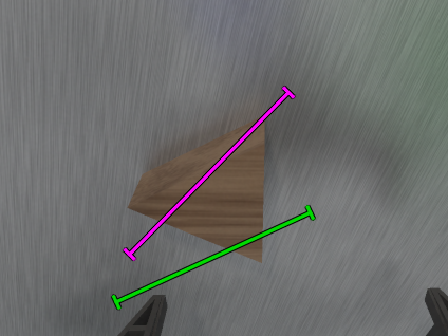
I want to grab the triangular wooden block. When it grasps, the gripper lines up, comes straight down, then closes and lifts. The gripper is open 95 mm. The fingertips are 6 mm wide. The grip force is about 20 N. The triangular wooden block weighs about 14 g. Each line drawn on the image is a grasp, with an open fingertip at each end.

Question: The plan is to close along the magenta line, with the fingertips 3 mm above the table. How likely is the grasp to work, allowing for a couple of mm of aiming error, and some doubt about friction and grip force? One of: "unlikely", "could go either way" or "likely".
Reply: likely
